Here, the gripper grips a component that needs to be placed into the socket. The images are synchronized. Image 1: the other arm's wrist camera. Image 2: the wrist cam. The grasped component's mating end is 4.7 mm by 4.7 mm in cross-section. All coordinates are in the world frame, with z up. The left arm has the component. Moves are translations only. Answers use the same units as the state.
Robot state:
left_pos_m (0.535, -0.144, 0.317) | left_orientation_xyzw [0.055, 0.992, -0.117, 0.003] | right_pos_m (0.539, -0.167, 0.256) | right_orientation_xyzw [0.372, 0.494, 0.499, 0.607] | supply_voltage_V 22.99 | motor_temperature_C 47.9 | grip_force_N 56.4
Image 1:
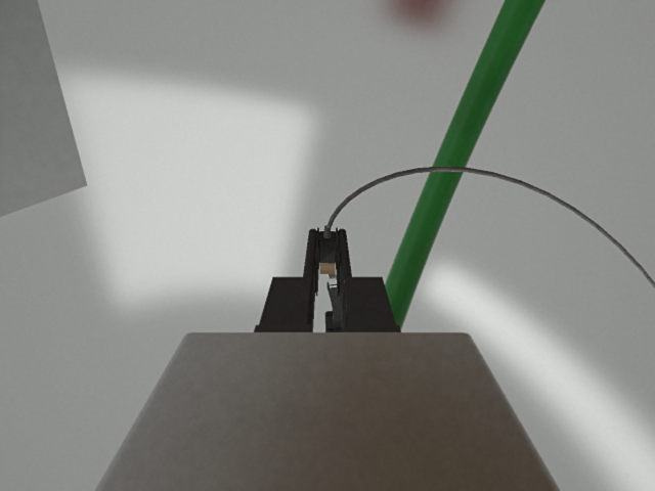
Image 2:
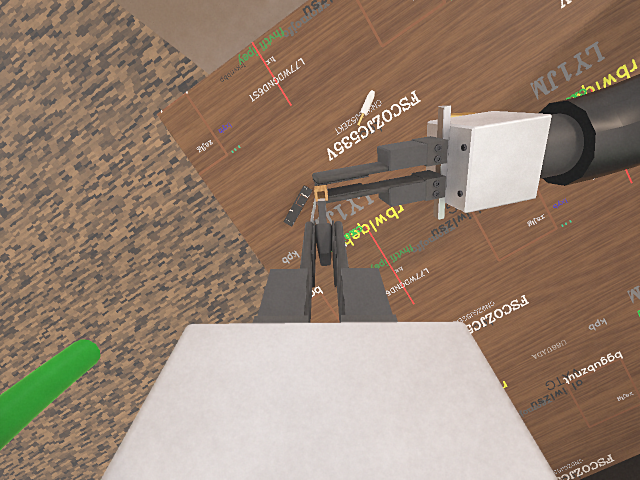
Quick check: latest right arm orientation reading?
[0.372, 0.494, 0.499, 0.607]
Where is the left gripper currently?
(0.535, -0.144, 0.317)
